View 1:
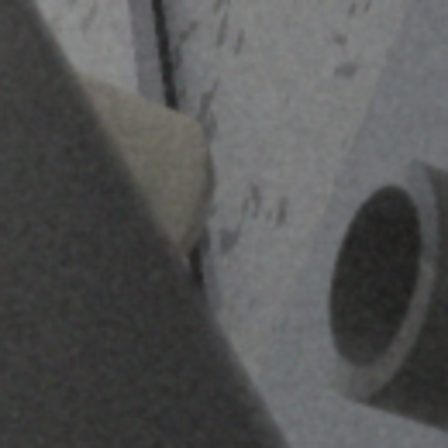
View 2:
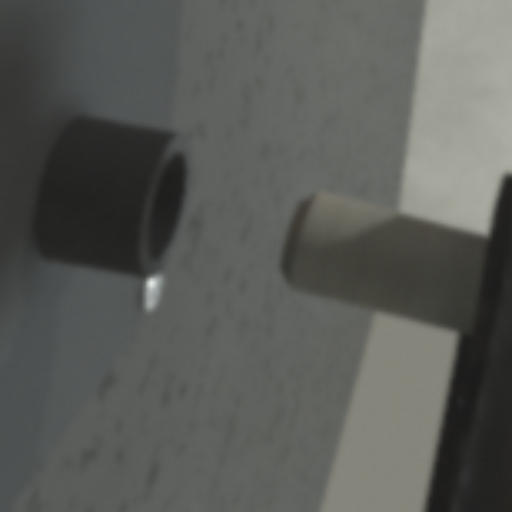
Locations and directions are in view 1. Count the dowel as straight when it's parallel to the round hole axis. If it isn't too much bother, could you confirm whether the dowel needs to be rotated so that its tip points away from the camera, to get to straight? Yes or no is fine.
No
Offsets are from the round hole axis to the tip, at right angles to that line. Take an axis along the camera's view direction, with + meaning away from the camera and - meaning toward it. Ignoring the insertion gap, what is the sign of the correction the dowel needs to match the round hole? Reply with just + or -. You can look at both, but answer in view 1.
+
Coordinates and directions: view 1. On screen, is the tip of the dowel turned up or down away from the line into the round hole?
down
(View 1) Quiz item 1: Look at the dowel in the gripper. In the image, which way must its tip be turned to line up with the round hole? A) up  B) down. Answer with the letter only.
A
